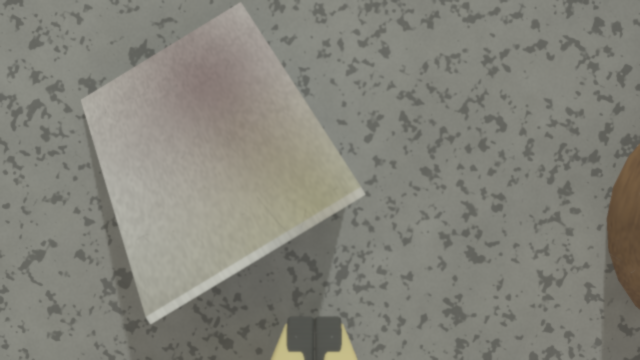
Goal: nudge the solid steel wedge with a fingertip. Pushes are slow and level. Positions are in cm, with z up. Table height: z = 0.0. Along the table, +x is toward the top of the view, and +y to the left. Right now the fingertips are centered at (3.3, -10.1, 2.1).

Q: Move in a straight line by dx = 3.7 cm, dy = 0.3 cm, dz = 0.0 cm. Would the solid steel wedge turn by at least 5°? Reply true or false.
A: true

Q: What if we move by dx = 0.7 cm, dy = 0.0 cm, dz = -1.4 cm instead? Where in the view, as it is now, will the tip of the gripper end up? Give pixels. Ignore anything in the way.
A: (314, 283)
